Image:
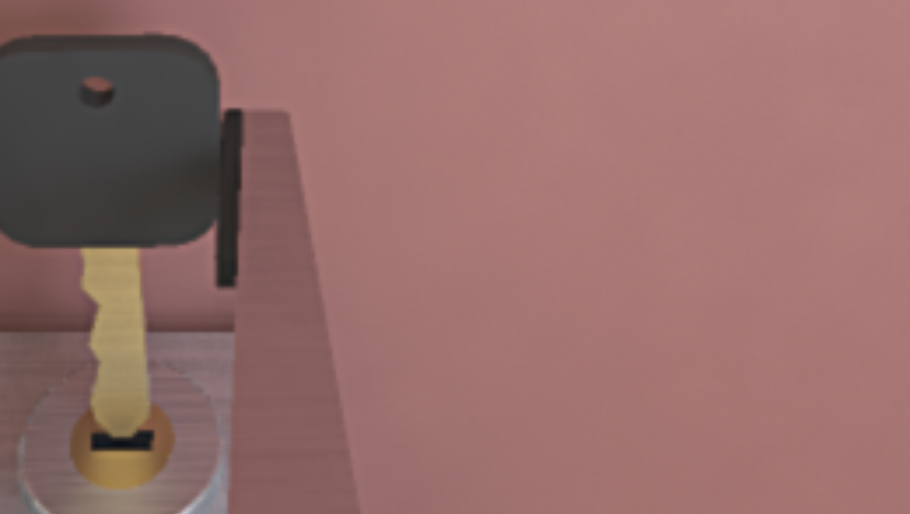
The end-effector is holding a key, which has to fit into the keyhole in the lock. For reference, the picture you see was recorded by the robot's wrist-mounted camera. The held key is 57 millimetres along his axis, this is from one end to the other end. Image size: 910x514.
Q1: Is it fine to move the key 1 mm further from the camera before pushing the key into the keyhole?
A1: No. That move goes the wrong way. Swing the key's rear end 3.3 deg to the right and 3.0 deg nearer to the camera, pivoting on its tip. Turn it 2.6 deg anticlockwise, as seen from its rear end. Shift the key 1 mm nearer to the camera. Then push it straight in.
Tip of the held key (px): (122, 429)
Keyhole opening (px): (122, 441)
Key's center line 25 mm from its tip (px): (111, 272)
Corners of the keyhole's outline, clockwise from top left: (92, 431), (153, 430), (152, 451), (90, 451)
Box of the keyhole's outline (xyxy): [90, 430, 153, 451]
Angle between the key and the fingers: 90.0 deg
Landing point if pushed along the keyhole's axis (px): (122, 431)
